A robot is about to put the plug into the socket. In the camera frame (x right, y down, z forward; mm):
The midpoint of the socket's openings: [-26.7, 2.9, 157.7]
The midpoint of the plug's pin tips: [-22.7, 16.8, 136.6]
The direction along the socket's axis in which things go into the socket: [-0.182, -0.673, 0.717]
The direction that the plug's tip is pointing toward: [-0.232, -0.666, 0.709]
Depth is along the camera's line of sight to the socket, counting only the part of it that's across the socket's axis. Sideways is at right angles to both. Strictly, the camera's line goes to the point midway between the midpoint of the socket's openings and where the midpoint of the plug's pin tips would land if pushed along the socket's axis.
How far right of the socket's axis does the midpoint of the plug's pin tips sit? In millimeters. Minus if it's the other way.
-0.8
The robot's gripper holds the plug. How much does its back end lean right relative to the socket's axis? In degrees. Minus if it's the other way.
3
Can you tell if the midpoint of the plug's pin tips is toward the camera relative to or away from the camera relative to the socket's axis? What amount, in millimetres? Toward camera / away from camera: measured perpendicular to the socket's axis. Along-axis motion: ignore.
Toward, 4.3 mm
